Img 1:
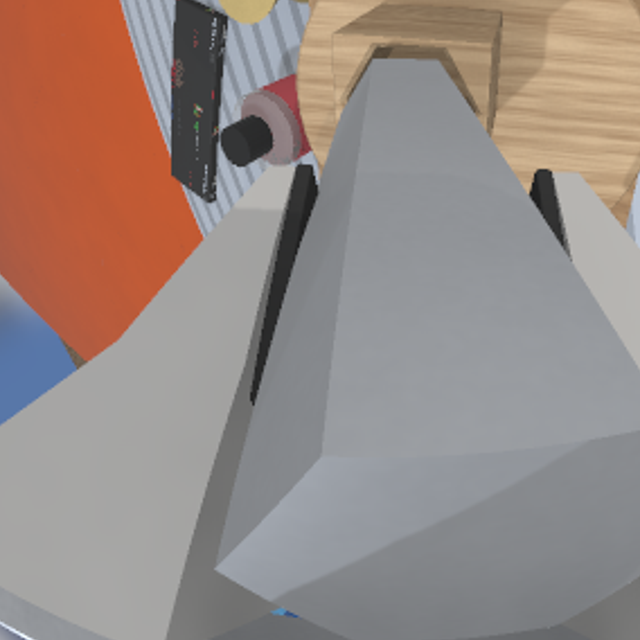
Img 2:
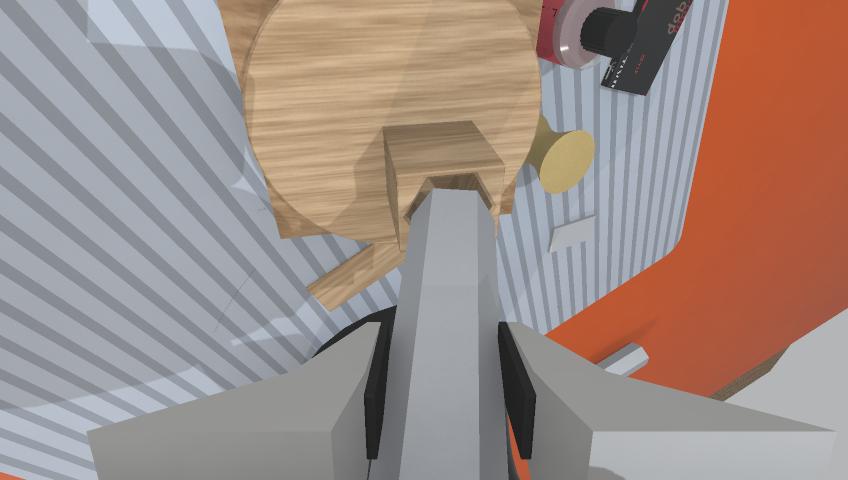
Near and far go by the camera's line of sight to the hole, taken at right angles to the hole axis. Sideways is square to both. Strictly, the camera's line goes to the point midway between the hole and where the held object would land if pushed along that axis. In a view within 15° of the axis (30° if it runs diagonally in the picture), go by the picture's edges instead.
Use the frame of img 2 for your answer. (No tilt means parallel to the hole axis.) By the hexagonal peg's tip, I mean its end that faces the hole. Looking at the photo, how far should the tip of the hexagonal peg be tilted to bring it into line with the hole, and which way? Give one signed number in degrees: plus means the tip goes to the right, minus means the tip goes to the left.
-17°

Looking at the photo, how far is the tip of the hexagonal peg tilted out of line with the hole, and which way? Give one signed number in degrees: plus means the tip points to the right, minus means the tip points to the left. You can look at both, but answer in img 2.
17°

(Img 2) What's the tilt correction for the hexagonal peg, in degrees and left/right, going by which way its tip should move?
17° left
